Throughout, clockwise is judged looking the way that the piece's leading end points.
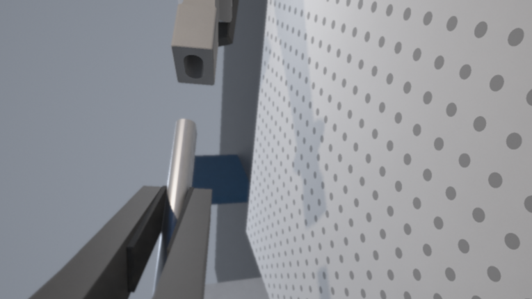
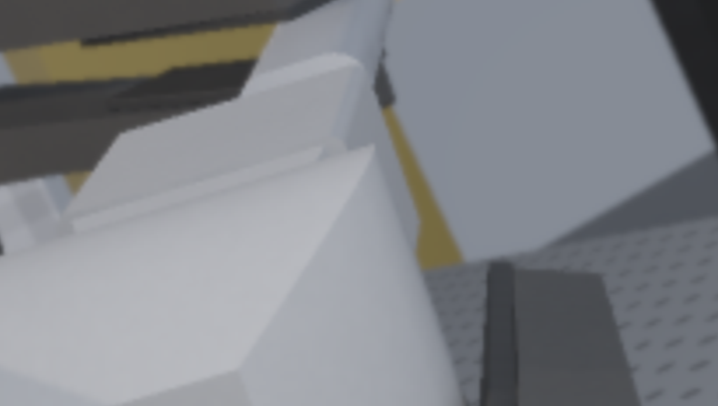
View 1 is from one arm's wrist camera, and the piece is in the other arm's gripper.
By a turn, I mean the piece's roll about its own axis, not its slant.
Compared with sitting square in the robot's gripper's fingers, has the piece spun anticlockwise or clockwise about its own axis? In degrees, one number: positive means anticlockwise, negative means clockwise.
+21
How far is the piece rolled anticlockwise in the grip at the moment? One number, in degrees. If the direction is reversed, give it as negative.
+21
